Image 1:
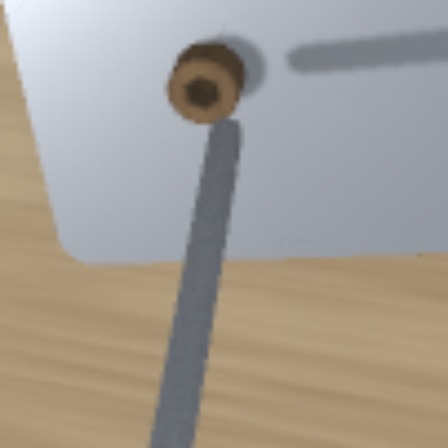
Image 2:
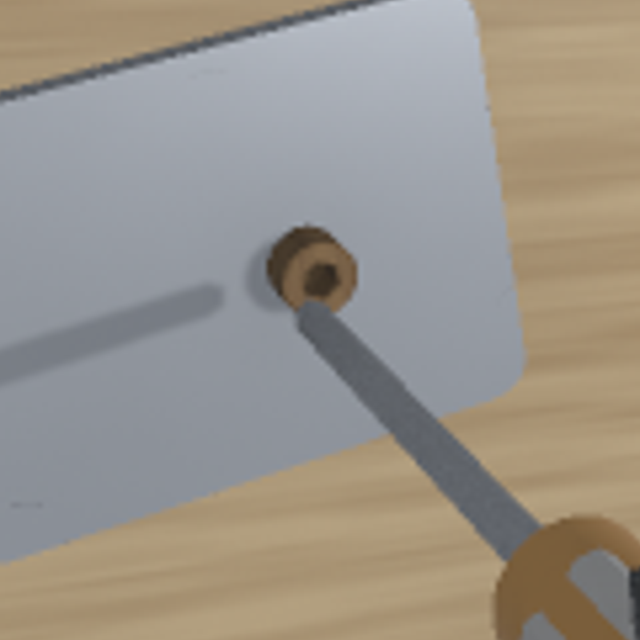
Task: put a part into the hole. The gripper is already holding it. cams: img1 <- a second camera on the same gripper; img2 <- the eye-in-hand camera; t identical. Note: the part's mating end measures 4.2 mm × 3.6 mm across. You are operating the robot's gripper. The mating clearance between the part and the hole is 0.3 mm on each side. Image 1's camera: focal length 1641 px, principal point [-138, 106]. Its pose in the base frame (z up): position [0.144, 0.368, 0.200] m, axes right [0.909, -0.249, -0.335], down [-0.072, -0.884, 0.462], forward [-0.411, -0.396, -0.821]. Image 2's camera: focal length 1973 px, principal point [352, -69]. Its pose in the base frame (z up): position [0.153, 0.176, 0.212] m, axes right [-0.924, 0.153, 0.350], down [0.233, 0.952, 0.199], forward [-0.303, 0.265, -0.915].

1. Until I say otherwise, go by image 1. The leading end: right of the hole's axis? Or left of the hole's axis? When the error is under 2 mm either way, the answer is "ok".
right

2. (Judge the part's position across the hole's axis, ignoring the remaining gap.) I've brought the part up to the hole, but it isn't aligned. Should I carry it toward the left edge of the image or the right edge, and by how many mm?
The left edge, 4.3 mm

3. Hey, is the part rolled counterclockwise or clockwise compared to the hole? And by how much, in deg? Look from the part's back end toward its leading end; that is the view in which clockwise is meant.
Unclear from this view: probably between 25° clockwise and 11° counterclockwise. I'd look again from closer, or from another side.

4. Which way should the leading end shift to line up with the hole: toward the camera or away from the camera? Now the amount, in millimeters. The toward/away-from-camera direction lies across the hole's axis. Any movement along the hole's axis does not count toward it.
away, 1.2 mm

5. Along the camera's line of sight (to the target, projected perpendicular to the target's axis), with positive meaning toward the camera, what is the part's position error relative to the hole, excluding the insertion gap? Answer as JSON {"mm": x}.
{"mm": 1.2}

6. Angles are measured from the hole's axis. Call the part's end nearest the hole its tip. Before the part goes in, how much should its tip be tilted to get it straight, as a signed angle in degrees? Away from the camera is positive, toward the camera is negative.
+4°

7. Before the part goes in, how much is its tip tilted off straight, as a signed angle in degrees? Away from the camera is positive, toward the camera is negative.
-4°

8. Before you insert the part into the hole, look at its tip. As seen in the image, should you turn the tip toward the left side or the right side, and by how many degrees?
The right side, 4 degrees

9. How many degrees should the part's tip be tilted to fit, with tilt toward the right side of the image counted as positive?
4°
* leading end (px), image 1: [226, 129]
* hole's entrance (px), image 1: [202, 93]
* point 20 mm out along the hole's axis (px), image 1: [174, 170]
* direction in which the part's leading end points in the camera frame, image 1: [0.27, -0.54, 0.79]
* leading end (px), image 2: [310, 315]
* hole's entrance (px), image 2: [321, 281]
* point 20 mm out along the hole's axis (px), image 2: [384, 349]
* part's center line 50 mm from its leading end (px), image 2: [470, 488]
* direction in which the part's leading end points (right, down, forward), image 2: [-0.30, -0.11, 0.95]
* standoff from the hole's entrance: 8.8 mm
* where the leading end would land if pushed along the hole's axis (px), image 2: [284, 286]
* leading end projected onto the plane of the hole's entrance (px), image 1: [237, 96]

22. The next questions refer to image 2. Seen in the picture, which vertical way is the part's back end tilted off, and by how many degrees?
Up, 5°
